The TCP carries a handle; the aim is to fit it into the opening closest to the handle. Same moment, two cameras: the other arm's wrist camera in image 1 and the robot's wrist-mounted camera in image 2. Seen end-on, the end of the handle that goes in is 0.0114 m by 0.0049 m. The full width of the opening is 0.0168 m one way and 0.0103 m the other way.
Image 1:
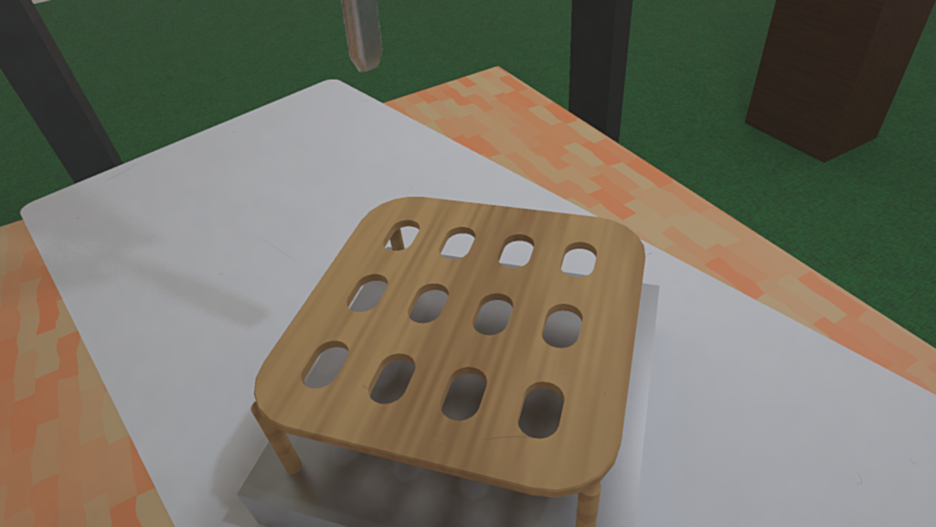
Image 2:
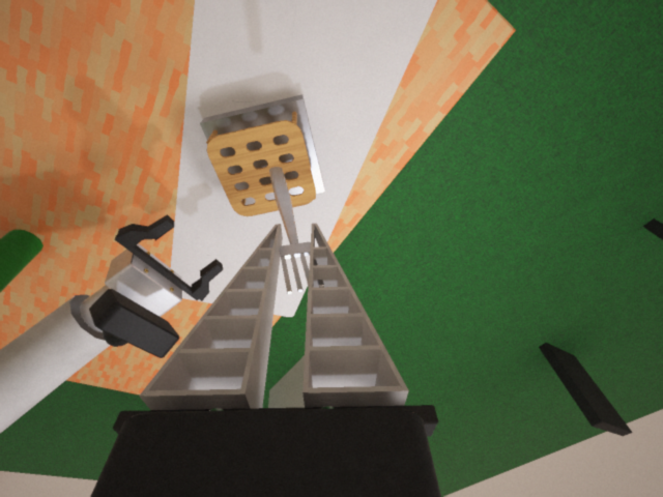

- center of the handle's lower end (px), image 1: (368, 68)
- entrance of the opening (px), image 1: (401, 234)
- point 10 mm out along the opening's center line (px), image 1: (396, 211)
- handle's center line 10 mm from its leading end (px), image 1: (363, 29)
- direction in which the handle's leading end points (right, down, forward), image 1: [0.05, 0.84, 0.54]
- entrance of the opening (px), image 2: (280, 140)
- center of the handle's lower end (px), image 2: (275, 168)
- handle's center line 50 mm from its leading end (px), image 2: (281, 193)
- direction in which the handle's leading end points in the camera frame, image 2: [-0.22, -0.57, 0.79]
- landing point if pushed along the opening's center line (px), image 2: (279, 142)
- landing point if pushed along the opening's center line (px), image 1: (404, 240)

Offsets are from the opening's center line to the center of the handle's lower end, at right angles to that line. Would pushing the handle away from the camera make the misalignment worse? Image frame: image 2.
Yes

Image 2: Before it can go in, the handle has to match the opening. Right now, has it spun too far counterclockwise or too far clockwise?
clockwise

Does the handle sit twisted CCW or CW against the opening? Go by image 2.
It sits twisted 11° CW.

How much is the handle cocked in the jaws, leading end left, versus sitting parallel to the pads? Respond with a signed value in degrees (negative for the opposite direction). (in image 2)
+12

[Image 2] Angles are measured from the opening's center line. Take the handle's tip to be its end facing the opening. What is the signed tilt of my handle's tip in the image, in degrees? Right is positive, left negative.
-8°

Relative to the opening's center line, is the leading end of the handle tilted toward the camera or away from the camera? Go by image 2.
away
